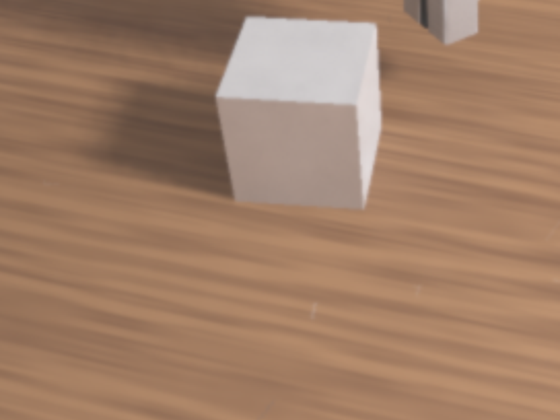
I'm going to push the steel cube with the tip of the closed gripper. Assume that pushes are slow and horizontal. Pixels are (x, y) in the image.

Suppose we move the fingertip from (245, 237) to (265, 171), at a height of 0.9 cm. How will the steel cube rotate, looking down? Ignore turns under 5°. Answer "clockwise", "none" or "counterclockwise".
clockwise
